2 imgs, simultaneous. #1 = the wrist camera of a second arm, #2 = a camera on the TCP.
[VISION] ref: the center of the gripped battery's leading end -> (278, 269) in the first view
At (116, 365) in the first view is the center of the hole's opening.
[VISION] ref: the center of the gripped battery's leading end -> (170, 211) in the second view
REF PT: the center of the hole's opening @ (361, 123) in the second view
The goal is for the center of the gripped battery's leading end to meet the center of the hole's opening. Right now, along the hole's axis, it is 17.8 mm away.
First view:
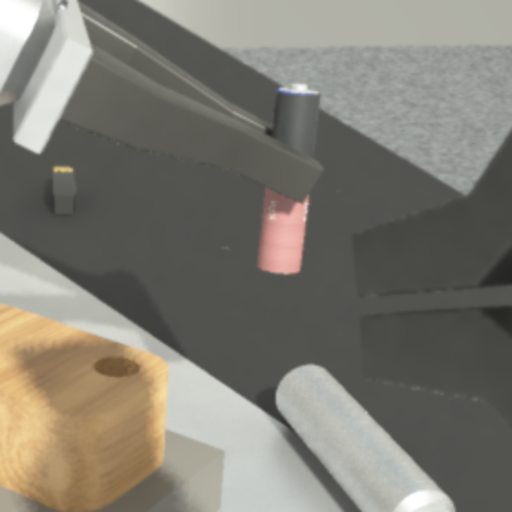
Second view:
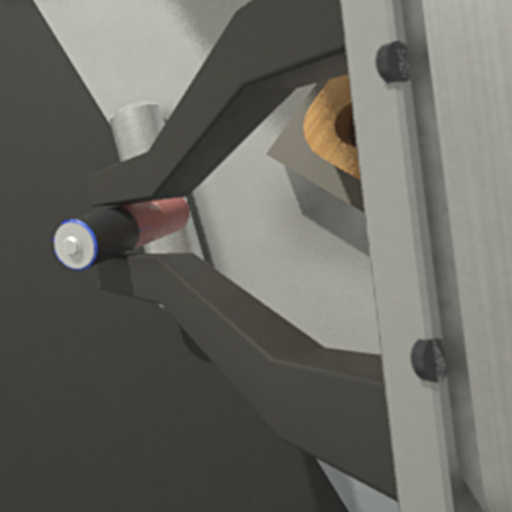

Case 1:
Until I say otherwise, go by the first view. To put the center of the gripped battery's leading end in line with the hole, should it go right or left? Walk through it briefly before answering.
Tip at (278, 269), hole at (116, 365)
Gap along the axis ≈ 17.8 mm
Pushed straight in, it lands at (272, 334)
Its miss has a component of 153.4 px right
Scale that way ≈ 4.12 px/mm
Offset = 153.4 / 4.12 = 37.2 mm
Final answer: left
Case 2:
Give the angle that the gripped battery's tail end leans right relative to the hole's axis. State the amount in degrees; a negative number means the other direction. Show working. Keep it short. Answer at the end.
Tip at (278, 269)
30 mm back along its center line: (292, 148)
If it were straight, that would be at (288, 151)
The difference has a component of 4.6 px right
At about 4.21 px/mm, that's 4.6 / 4.21 = 1.1 mm
Its tail end leans asin(1.1 / 30) = 2° that way, so its tip points left
Final answer: 2
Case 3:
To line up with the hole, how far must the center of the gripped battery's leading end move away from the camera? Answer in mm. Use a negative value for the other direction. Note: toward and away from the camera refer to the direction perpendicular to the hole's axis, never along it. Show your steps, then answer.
Tip at (278, 269), hole at (116, 365)
Gap along the axis ≈ 17.8 mm
Pushed straight in, it lands at (272, 334)
Its miss has a component of 41.8 px farther from the camera
Scale that way ≈ 1.75 px/mm
Offset = 41.8 / 1.75 = 23.9 mm
Final answer: -23.9
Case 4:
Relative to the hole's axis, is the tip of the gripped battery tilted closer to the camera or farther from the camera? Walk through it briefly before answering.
If it were straight, the gripped battery would be seen about 69° from end-on
It's seen about 78° from end-on
Its tail end leans 78 - 69 = 9° farther from the camera, so its tip points closer to the camera
Final answer: closer
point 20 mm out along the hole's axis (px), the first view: (119, 287)
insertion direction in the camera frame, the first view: [-0.03, 0.94, 0.34]
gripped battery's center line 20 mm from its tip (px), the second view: (131, 225)
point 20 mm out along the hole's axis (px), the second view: (345, 114)
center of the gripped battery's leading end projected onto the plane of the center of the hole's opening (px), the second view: (196, 211)
